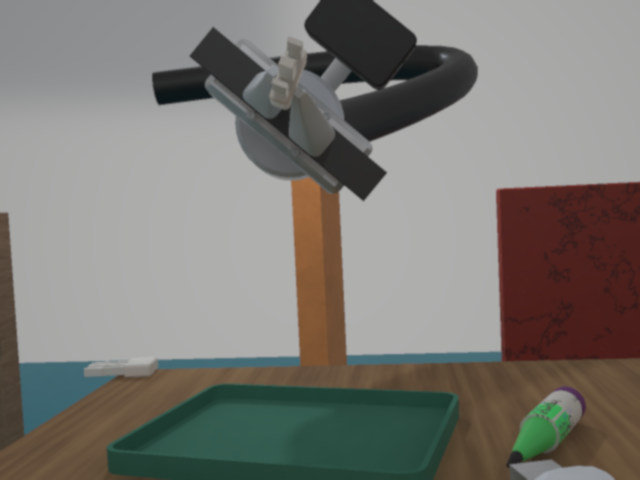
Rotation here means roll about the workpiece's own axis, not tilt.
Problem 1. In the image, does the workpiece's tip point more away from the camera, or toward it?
toward
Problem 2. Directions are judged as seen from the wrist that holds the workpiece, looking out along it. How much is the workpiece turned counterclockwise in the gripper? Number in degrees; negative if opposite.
-19
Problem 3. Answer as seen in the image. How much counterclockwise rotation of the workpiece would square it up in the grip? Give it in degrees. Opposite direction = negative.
-19
